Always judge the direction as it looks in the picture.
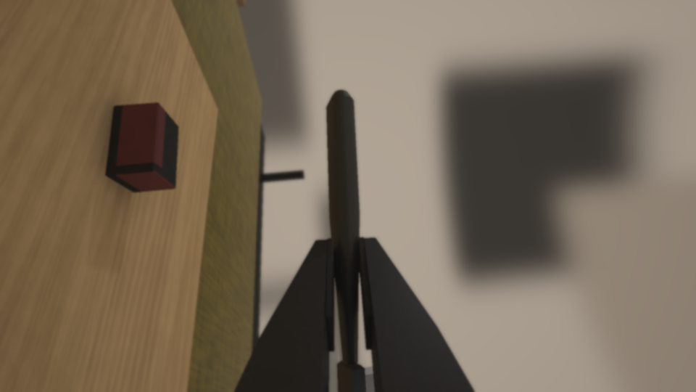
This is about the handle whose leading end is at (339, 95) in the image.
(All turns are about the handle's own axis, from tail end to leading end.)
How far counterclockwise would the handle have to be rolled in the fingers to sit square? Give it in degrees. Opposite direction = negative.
25.8
